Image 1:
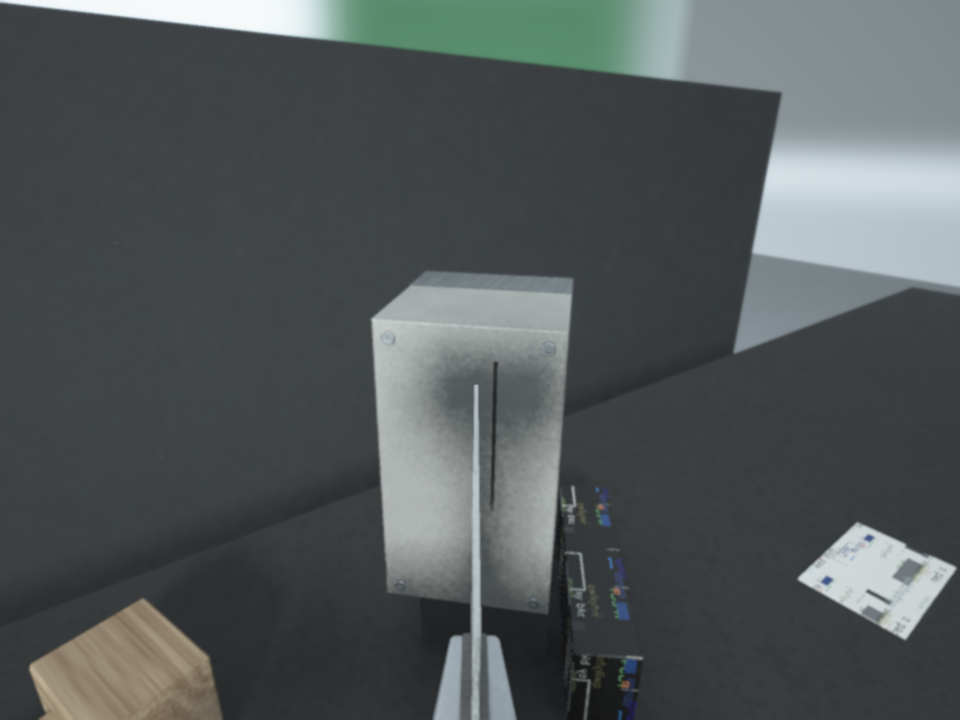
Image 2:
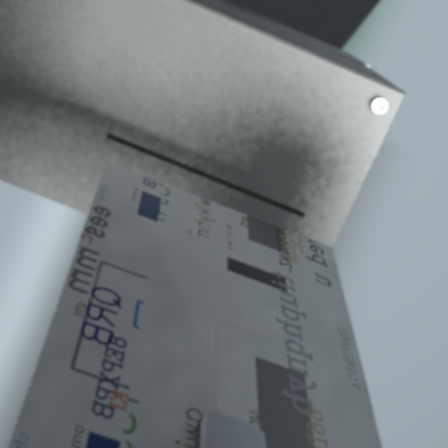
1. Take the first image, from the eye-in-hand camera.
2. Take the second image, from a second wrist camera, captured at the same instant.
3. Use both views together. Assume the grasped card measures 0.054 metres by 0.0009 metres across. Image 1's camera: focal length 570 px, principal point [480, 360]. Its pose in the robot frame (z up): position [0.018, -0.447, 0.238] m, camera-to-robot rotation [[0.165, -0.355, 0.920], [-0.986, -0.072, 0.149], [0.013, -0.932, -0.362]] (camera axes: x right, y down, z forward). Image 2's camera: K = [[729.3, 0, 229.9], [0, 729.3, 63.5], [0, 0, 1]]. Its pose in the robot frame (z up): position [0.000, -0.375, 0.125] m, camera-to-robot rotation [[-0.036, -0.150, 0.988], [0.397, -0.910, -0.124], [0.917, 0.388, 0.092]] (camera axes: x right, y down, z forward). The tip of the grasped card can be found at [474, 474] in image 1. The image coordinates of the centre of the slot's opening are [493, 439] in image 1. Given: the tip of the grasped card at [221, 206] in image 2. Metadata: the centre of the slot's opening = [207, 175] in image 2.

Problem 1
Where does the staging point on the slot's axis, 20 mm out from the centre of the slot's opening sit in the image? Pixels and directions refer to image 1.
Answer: [483, 473]
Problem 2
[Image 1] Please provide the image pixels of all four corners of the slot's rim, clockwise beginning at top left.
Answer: [493, 364], [497, 364], [494, 508], [490, 507]
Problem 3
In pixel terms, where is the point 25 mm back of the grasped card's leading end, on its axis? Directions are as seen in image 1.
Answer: [474, 527]
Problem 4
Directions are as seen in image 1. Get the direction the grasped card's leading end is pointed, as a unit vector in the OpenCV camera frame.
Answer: [-0.01, -0.32, 0.95]
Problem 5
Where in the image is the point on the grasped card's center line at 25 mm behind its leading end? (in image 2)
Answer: [220, 273]
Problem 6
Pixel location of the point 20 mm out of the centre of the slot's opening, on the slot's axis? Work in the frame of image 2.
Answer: [207, 202]
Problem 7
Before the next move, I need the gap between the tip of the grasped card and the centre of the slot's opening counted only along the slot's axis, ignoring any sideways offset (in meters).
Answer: 0.025
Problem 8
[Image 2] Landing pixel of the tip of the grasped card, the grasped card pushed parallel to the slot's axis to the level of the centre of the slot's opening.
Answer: [218, 173]
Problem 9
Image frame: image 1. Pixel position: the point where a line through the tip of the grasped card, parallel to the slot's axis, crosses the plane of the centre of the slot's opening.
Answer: [488, 432]
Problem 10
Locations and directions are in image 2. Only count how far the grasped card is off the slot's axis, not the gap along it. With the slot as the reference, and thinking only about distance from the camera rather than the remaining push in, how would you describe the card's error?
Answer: Closer to the camera than the target
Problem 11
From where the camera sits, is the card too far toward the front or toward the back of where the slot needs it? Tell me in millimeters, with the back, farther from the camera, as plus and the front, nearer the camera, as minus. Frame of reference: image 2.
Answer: -1 mm
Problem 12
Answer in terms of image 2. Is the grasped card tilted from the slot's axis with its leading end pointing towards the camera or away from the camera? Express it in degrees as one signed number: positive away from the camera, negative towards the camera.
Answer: -10
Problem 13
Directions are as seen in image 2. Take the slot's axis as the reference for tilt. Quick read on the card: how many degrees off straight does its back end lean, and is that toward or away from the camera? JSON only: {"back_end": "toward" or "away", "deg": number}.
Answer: {"back_end": "away", "deg": 10}
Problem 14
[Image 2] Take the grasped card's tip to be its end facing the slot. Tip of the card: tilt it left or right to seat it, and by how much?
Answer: Left by 2°
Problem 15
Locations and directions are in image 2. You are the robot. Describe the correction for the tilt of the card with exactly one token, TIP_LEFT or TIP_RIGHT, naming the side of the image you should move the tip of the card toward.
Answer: TIP_LEFT
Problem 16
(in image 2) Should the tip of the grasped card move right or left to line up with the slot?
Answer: left
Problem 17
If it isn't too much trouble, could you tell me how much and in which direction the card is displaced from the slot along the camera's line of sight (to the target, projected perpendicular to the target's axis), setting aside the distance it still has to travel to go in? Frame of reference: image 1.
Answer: 2 mm toward the camera
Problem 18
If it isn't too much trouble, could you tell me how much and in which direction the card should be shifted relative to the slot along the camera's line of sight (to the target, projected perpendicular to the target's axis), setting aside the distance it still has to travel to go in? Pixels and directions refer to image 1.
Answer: 2 mm away from the camera
